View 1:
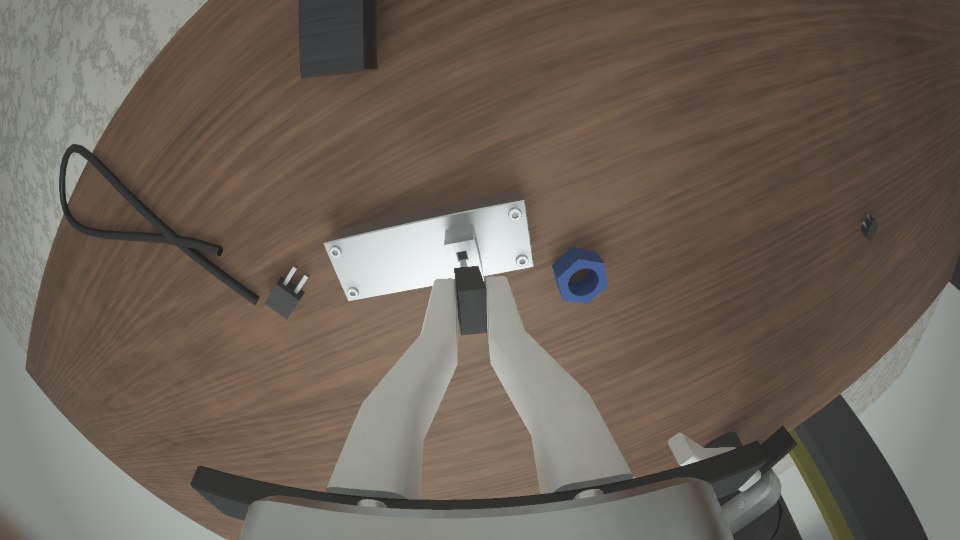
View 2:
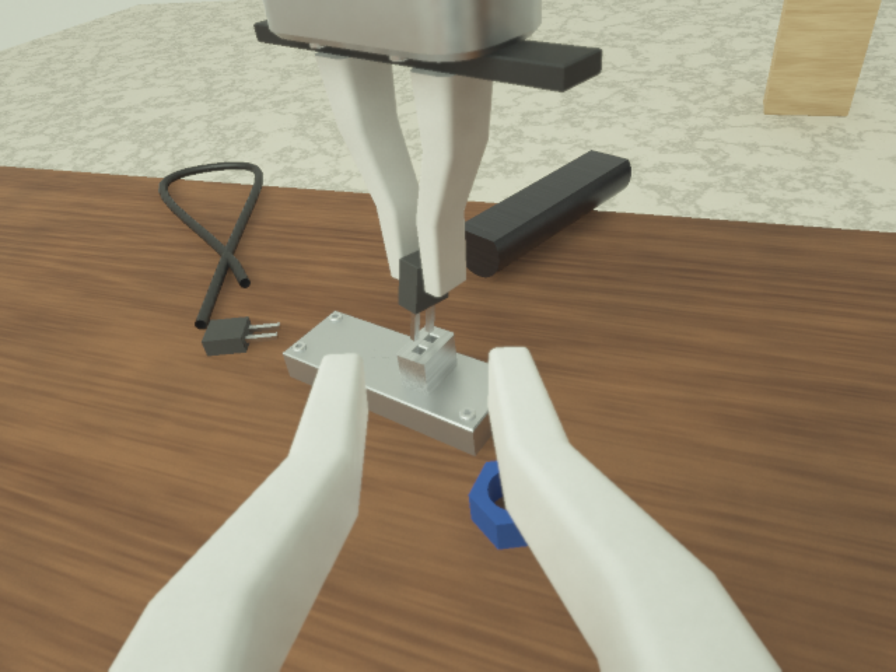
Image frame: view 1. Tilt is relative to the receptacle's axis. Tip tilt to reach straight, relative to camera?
8° toward the camera.

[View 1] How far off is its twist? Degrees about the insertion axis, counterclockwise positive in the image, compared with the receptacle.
-10

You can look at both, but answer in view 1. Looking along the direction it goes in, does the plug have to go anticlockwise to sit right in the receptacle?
Yes

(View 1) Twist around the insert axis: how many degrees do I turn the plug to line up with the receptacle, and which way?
10°, counterclockwise

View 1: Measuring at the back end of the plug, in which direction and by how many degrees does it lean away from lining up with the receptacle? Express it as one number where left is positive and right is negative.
-5°

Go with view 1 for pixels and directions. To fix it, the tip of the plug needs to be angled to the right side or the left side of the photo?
It needs to be angled to the right side.

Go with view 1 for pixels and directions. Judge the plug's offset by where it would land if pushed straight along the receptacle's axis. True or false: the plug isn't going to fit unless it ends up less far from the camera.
True

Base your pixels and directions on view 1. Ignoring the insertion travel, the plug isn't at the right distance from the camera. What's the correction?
Bring it closer to the camera.

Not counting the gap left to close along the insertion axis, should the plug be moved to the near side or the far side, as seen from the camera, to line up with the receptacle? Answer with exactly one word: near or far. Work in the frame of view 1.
near
